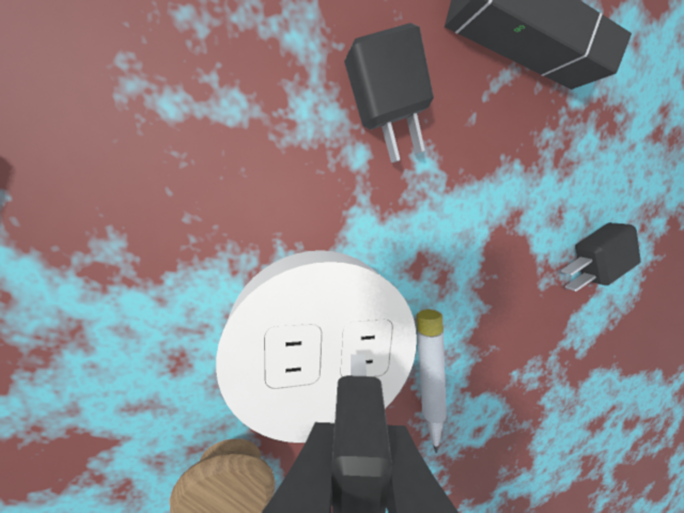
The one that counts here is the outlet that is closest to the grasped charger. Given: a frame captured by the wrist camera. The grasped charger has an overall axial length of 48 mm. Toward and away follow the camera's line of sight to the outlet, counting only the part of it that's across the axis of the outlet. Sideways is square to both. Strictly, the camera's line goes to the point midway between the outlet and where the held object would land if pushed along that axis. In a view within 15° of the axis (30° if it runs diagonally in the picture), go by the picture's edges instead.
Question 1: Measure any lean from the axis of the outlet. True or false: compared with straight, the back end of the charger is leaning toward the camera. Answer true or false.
false
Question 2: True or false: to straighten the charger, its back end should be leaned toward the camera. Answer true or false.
true
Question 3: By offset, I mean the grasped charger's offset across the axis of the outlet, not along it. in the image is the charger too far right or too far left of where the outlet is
too far left
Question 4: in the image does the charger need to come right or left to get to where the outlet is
right
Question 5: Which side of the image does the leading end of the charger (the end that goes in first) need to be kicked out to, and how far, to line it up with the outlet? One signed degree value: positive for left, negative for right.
18°
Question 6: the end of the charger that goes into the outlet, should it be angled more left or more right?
left
